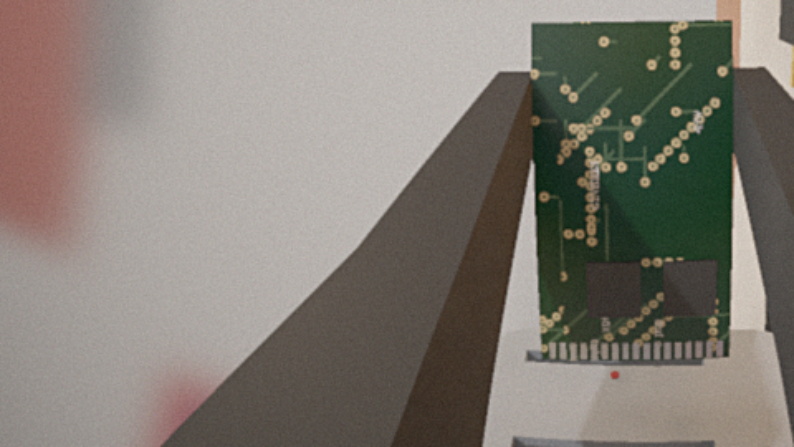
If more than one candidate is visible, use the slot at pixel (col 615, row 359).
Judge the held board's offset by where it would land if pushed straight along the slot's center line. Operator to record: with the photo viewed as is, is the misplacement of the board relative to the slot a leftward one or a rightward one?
Rightward
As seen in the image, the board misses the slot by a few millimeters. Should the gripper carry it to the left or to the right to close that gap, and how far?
To the left, 4.1 mm
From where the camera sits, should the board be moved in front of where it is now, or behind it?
behind
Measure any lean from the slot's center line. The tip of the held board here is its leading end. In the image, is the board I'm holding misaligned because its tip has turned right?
Yes
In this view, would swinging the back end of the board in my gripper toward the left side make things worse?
Yes
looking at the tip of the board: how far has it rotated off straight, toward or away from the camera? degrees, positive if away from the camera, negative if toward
-22°
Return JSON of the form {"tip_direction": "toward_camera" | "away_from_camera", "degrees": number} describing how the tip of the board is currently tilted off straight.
{"tip_direction": "toward_camera", "degrees": 22}
